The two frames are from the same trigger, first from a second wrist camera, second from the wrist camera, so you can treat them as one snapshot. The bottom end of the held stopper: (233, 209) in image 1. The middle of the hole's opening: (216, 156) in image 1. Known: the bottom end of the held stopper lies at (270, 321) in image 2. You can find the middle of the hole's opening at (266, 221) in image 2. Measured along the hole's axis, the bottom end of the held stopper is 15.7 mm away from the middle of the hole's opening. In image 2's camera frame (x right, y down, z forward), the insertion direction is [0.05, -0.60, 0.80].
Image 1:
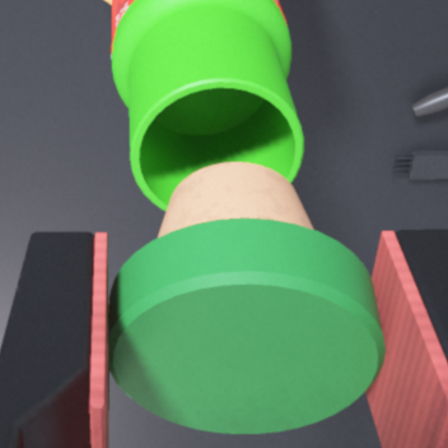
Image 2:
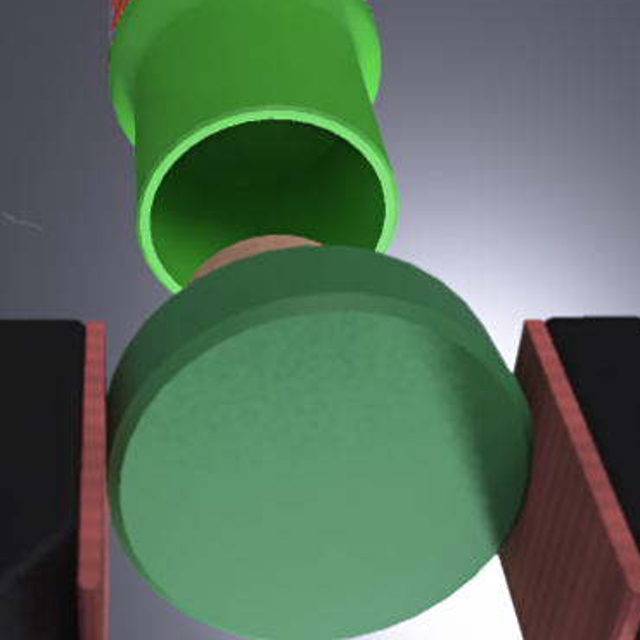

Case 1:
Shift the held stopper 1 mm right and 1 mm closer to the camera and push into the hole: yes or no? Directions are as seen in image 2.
No. Swing the held stopper's rear end 4° left and 8° farther from the camera, pivoting on its leading end. Then make that move, and guide it straight in.
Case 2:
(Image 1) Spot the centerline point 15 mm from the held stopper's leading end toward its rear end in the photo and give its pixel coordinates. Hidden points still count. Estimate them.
(237, 290)
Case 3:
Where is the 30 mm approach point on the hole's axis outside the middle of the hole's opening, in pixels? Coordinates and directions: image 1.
(237, 280)
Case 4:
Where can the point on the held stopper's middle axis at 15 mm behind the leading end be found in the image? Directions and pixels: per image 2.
(296, 405)
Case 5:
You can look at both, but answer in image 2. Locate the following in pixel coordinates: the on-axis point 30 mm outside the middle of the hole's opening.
(296, 412)
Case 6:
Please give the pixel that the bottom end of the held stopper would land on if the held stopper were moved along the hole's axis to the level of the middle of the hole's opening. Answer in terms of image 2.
(257, 229)
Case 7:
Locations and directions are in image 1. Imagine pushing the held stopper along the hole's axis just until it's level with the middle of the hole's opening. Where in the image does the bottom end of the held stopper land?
(222, 150)
